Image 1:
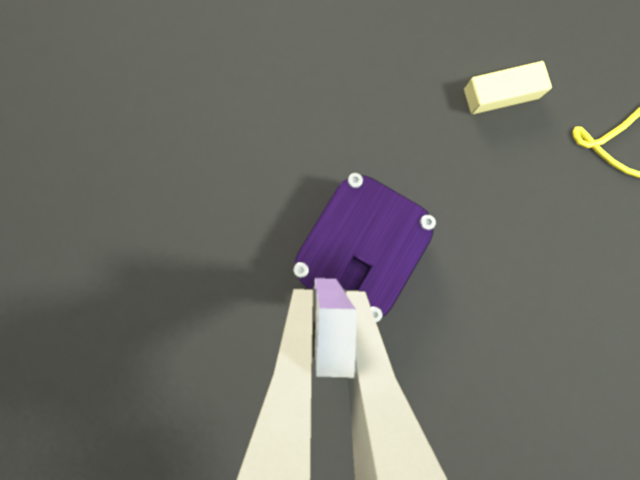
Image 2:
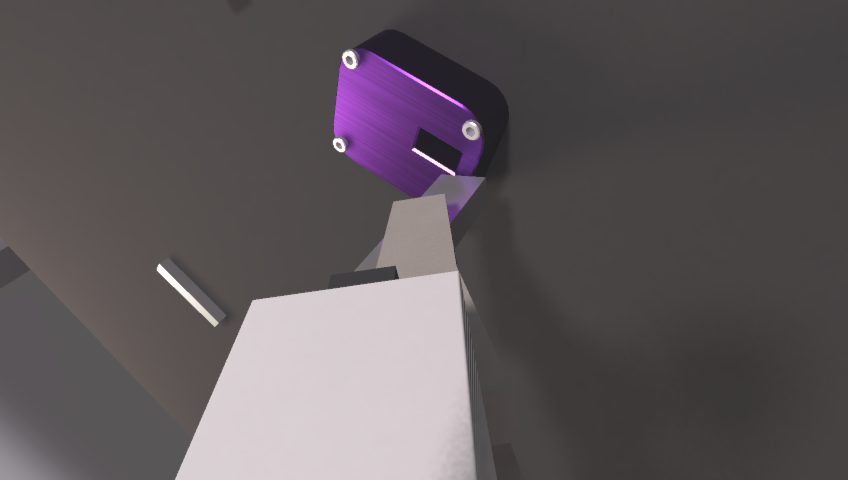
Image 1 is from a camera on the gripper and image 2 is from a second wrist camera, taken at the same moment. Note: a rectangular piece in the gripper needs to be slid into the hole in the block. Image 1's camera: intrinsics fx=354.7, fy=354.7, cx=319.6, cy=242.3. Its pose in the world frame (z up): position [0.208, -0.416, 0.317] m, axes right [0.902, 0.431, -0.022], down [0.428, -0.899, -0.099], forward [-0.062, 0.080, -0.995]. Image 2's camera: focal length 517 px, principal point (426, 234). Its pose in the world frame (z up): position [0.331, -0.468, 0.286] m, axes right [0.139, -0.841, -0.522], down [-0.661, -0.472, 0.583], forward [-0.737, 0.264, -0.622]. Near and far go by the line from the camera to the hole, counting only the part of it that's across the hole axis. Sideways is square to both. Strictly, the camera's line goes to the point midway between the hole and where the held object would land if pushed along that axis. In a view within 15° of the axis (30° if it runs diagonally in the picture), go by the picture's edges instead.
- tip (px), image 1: (324, 297)
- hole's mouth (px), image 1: (353, 277)
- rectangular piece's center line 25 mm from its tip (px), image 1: (327, 308)
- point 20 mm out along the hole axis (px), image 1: (357, 277)
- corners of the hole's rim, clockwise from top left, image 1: (354, 255), (372, 266), (353, 299), (334, 288)
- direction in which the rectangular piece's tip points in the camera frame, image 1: [-0.03, -0.01, 1.00]
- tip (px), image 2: (464, 187)
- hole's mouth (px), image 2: (436, 151)
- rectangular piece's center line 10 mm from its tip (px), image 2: (453, 202)
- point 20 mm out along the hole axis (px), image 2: (404, 181)
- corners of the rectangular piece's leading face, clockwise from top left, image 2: (441, 174), (485, 177), (488, 201), (445, 197)
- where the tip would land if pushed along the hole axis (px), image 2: (466, 185)
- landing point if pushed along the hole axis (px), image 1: (324, 297)
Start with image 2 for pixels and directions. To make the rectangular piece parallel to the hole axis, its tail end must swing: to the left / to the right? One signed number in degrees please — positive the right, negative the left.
-2
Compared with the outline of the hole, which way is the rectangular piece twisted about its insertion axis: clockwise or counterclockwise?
It's twisted counterclockwise.
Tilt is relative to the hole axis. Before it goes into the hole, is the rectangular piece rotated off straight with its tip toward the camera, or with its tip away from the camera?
It's rotated with its tip away from the camera.
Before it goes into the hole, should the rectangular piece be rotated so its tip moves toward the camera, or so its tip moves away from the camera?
It should be rotated so its tip moves toward the camera.
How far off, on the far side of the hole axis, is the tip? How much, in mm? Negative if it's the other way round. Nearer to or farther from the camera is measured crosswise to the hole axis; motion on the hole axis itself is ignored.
1.7
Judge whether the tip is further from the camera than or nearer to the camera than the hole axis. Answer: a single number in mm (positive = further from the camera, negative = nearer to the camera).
1.7
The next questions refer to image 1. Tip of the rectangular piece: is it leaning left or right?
Left.
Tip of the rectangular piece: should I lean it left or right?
Right.
